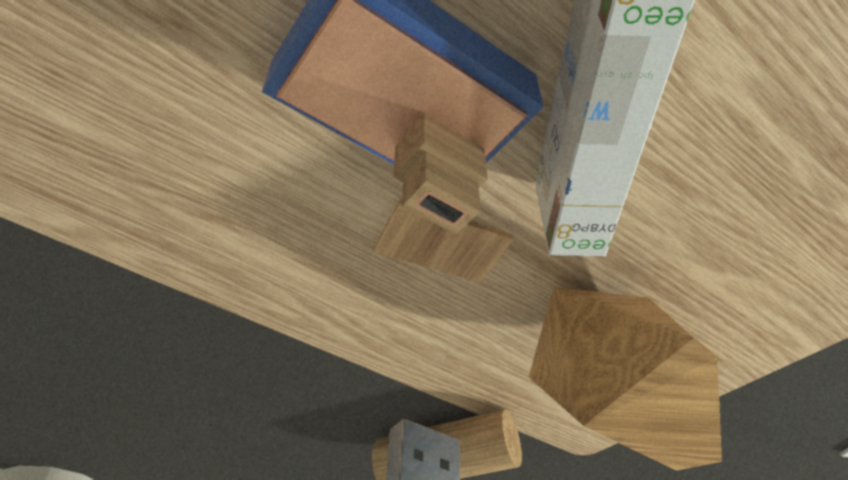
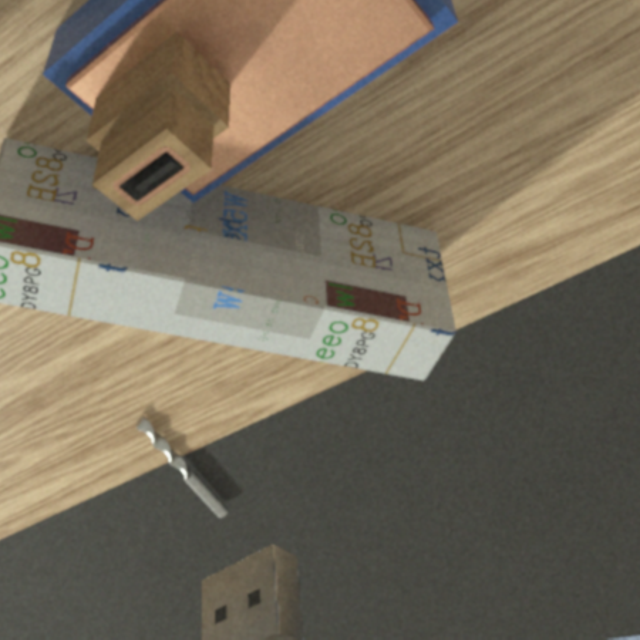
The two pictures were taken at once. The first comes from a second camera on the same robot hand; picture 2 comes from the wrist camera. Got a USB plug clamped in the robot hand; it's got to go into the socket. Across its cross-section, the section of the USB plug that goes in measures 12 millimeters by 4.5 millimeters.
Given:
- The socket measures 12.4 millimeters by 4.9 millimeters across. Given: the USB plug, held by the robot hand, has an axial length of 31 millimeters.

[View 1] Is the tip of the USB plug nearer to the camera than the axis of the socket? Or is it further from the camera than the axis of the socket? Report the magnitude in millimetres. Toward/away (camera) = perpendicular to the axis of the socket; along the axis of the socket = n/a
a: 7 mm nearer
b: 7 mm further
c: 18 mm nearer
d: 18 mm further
c
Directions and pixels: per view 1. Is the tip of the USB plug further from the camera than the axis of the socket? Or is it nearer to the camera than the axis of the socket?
nearer
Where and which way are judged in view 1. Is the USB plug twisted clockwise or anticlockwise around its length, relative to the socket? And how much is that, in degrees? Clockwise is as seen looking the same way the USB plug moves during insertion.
2 degrees anticlockwise
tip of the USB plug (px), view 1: [425, 434]
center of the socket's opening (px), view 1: [441, 208]
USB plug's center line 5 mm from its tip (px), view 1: [424, 461]
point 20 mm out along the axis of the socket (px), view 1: [443, 262]
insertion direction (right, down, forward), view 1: [0.00, -0.72, 0.69]
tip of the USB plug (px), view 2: [248, 568]
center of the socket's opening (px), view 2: [151, 176]
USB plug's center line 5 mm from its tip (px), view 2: [250, 606]
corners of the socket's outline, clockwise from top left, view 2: [117, 186], [166, 150], [185, 167], [137, 202]
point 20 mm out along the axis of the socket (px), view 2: [141, 252]
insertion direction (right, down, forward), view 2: [0.00, -0.72, 0.69]
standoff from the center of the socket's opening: 76 mm
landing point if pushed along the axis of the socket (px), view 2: [252, 175]
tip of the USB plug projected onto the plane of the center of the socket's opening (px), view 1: [424, 158]
